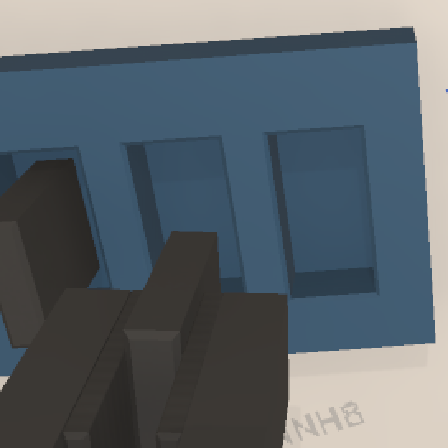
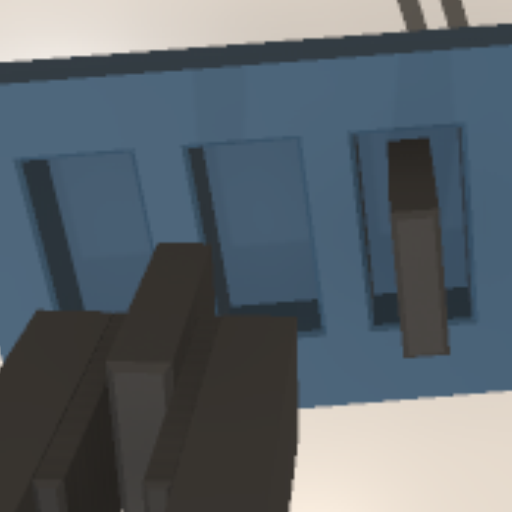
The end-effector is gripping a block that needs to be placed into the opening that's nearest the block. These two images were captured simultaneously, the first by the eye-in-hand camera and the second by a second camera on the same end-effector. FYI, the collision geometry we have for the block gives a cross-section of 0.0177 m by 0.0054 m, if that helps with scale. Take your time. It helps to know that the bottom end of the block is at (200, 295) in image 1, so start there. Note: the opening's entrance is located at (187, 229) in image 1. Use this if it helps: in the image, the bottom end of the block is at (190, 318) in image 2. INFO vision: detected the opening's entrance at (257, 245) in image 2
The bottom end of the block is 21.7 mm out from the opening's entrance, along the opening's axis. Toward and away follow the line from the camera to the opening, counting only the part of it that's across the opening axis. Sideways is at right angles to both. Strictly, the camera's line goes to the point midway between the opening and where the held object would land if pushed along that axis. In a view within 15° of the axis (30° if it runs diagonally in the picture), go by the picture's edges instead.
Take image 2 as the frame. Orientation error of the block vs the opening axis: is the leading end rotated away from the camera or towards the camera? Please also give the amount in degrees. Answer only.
0 deg

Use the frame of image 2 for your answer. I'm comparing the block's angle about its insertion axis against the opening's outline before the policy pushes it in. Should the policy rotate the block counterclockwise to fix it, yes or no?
Yes.

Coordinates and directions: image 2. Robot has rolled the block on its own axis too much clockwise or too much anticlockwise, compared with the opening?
clockwise

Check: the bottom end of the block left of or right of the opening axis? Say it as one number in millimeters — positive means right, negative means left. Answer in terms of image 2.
-5.0

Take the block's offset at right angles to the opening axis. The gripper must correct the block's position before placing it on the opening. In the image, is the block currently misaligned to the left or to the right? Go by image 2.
To the left
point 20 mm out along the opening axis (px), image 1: (161, 286)
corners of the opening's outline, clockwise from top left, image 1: (124, 146), (217, 140), (245, 303), (160, 310)
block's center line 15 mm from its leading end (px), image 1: (178, 353)
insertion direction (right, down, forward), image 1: [-0.05, -0.48, 0.87]
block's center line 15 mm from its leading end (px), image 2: (168, 387)
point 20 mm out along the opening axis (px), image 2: (241, 314)
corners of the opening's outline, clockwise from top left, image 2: (187, 149), (296, 141), (321, 332), (222, 340)
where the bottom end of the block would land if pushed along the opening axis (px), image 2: (215, 241)
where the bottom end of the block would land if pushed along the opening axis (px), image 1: (223, 231)
